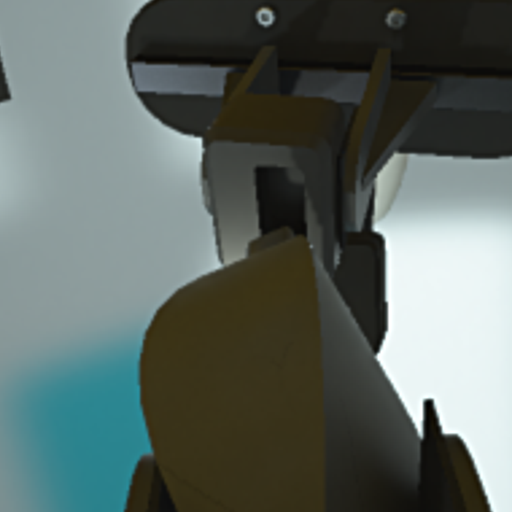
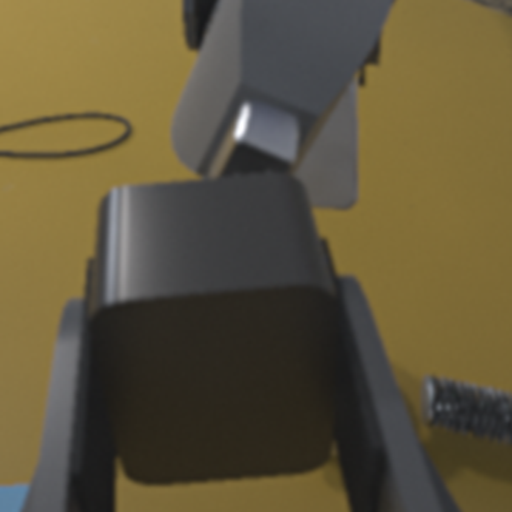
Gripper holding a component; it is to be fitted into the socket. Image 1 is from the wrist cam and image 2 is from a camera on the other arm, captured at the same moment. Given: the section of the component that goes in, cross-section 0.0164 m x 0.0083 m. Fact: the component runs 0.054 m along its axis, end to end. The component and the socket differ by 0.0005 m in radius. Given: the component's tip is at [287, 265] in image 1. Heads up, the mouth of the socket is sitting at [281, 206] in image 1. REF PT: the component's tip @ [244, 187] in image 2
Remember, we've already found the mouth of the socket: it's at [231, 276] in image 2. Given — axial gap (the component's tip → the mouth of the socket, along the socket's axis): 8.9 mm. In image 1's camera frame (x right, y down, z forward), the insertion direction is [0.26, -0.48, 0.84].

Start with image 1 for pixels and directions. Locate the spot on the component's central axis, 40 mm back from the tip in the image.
[303, 479]

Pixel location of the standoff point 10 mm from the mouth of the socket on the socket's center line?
[266, 240]

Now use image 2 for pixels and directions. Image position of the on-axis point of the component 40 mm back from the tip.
[280, 25]

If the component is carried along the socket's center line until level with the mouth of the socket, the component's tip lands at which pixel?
[253, 242]

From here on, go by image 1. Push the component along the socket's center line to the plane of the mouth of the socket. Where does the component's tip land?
[299, 234]

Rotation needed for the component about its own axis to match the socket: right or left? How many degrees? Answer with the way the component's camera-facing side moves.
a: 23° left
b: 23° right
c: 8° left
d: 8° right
b

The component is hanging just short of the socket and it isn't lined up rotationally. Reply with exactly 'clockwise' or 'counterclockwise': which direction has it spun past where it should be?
counterclockwise

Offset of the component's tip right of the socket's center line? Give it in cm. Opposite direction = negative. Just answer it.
0.5

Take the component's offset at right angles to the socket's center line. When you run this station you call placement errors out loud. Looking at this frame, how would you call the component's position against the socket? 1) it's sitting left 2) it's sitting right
2

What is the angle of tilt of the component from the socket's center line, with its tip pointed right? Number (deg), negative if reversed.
-15

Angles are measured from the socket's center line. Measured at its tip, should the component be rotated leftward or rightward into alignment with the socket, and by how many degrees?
Rightward, 15°

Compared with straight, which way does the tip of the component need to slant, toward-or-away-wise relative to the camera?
Toward the camera

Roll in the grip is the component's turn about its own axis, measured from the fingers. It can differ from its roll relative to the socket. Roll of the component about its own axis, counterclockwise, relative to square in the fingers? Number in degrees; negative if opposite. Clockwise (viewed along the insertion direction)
23

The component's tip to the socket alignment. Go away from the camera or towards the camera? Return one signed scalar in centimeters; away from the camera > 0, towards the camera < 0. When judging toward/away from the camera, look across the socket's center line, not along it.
-0.5

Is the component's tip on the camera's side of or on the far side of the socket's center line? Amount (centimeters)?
Far side, 0.5 cm

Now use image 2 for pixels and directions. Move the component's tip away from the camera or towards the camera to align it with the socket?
Away

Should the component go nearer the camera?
No
